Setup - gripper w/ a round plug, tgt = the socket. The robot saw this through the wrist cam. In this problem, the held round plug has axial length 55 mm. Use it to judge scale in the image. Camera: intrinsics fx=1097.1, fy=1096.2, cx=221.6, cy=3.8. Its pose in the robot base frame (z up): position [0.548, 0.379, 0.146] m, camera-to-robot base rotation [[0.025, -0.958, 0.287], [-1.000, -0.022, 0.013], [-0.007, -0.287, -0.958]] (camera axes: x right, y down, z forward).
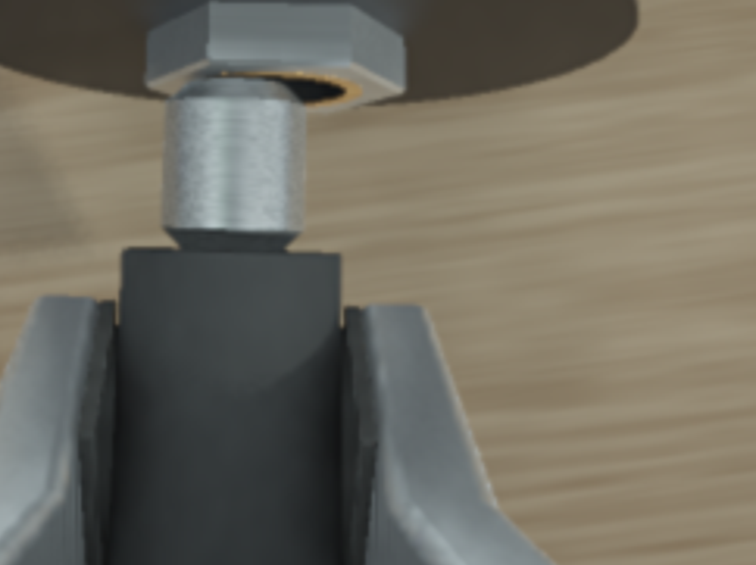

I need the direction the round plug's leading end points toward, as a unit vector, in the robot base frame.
[1.00, 0.00, 0.09]

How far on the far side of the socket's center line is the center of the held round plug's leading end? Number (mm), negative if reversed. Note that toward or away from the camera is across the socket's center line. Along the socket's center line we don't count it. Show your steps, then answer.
Leading end at x=235, y=85, socket at x=274, y=91
Gap along the axis ≈ 0.5 mm
Pushed straight in, it lands at x=235, y=78
Its miss has a component of 11.4 px nearer to the camera
Scale that way ≈ 2.45 px/mm
Offset = 11.4 / 2.45 = 4.7 mm
Answer: -4.7

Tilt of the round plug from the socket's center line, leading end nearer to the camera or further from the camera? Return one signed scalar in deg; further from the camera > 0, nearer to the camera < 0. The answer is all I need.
-5

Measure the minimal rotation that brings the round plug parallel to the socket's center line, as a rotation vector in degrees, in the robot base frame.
[0, 5, 0]

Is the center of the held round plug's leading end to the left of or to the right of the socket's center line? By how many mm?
left, 3.5 mm

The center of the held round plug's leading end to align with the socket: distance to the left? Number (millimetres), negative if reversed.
-3.5

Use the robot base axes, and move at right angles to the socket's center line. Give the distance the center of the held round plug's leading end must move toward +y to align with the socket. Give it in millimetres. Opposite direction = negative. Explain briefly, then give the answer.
Move to the right ≈ 3.5 mm, along [0.00, -1.00, 0.02]
Move further from the camera ≈ 4.7 mm, along [0.00, -0.02, -1.00]
y: 3.5 × -1.0 + 4.7 × -0.02 = -3.6 mm
Answer: -3.6

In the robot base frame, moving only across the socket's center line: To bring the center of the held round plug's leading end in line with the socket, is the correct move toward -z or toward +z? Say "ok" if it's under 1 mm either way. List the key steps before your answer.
Move to the right ≈ 3.5 mm, along [0.00, -1.00, 0.02]
Move further from the camera ≈ 4.7 mm, along [0.00, -0.02, -1.00]
z: 3.5 × 0.02 + 4.7 × -1.0 = -4.6 mm
Answer: -z

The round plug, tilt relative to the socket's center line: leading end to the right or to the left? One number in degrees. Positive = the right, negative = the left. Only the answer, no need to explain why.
0

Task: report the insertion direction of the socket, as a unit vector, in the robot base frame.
[1.00, 0.00, 0.00]

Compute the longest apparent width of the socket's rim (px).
143 px

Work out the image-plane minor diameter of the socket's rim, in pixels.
30 px

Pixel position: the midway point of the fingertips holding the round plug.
x=228, y=389

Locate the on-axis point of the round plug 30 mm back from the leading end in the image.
x=226, y=452

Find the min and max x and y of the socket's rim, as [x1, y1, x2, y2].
[203, 74, 346, 105]

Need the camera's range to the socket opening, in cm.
10.0 cm

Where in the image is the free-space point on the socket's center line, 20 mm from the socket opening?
x=272, y=320

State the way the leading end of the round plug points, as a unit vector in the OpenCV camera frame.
[0.03, -0.98, 0.20]
